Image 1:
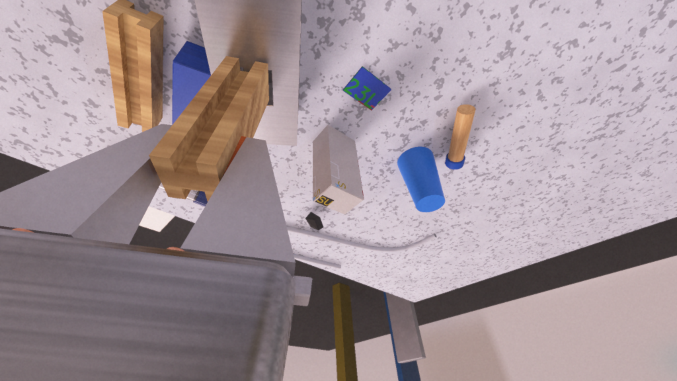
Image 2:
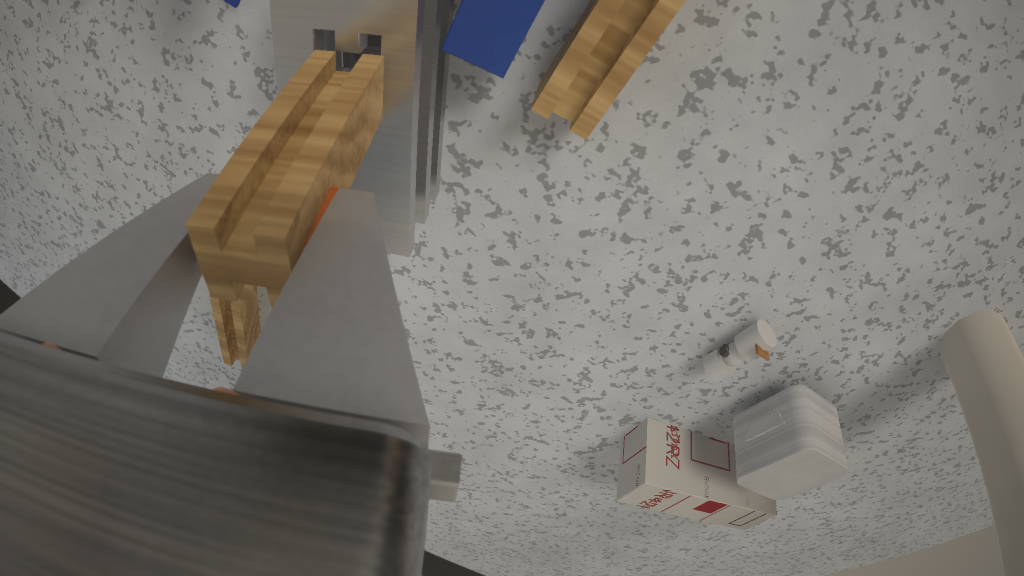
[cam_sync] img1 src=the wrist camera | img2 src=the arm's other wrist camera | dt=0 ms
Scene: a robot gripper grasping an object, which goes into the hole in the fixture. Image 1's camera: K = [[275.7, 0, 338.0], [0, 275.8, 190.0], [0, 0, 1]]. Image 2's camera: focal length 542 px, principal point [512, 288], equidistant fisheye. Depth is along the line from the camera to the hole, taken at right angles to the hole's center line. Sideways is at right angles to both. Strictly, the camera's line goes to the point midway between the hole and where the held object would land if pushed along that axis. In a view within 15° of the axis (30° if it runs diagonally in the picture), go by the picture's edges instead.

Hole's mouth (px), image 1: [252, 87]
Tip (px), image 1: [248, 79]
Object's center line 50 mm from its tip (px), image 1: [220, 129]
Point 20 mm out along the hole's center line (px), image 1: [247, 105]
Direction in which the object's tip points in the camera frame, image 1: [0.05, -0.74, 0.67]
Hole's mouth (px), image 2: [347, 65]
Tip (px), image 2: [349, 84]
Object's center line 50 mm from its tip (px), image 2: [294, 173]
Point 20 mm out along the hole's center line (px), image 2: [319, 92]
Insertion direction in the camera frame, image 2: [0.17, -0.71, 0.68]
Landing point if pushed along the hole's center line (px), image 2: [351, 82]
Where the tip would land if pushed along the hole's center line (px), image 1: [249, 78]

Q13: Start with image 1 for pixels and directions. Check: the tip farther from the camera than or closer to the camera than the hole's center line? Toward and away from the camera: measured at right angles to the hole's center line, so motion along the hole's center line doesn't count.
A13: Closer

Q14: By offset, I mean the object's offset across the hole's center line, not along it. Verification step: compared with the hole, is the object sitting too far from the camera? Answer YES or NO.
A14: NO

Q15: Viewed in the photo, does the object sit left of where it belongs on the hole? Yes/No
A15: Yes

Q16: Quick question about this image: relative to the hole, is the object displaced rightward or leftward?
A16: It's displaced leftward.

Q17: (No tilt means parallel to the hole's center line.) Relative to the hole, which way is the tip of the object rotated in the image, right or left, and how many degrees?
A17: Right, 7 degrees

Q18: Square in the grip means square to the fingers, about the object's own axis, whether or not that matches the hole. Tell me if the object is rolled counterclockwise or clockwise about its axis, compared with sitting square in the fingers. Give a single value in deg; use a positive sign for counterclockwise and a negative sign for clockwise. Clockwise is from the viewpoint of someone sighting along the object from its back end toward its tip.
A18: 0
